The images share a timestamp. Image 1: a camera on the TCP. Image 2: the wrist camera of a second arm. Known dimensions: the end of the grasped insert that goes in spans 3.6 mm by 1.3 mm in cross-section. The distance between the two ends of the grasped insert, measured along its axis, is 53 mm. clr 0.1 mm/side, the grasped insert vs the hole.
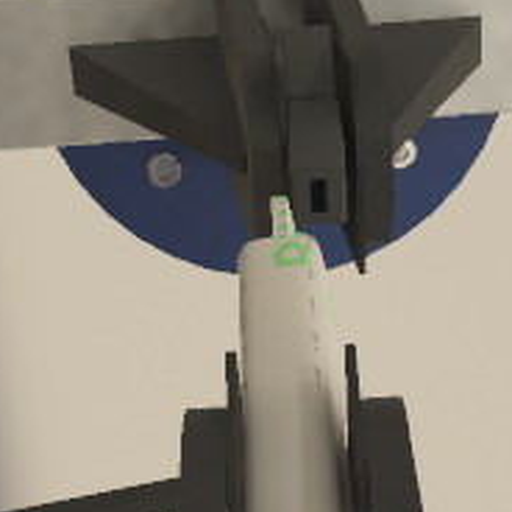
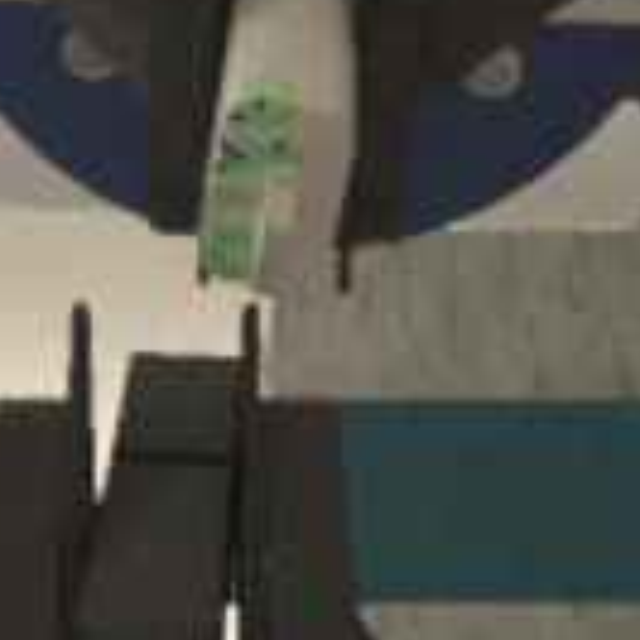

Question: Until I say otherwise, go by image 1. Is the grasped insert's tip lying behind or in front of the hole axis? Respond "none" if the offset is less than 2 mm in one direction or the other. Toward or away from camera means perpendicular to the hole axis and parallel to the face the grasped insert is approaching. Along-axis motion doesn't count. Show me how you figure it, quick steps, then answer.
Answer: Image 1: tip at (282, 211), hole at (318, 196)
Image 2: tip at (270, 264), hole at (185, 424)
Let g be the gap along the axis, d the offset away from image 1's camera, and s the offset to the right in image 1
s ≈ -3.4 mm
In image 1 it looks 1.1 mm out along the axis: 0.62 g + 0.78 d + 0.02 s = 1.1
In image 2 it looks 8.2 mm out along the axis: 0.45 g - 0.89 d - 0.09 s = 8.2
Solving: g = 8.0 mm, d = -4.8 mm
Answer: In front
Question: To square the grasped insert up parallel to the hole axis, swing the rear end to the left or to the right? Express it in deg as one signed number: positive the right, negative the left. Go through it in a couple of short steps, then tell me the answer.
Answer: Tip at (282, 211)
30 mm back along its center line: (298, 475)
If it were straight, that would be at (296, 472)
The difference has a component of 1.6 px to the right
At about 13.58 px/mm, that's 1.6 / 13.58 = 0.1 mm
Its rear end leans asin(0.1 / 30) = 0° that way
Answer: 0
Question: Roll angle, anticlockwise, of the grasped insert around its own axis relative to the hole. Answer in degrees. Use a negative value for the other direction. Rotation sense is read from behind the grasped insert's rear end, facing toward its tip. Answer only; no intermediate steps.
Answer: +9
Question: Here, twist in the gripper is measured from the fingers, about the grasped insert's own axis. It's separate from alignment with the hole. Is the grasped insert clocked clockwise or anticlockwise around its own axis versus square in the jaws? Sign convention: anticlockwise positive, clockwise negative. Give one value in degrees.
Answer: +9
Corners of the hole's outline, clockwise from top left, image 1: (309, 180), (326, 179), (327, 211), (311, 212)
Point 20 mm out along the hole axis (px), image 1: (330, 344)
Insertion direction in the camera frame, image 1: [-0.05, -0.74, 0.67]
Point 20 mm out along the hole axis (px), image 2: (209, 258)
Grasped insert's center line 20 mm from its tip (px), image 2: (279, 129)
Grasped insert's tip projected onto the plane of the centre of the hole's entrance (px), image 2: (264, 331)
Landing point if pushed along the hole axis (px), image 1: (280, 156)
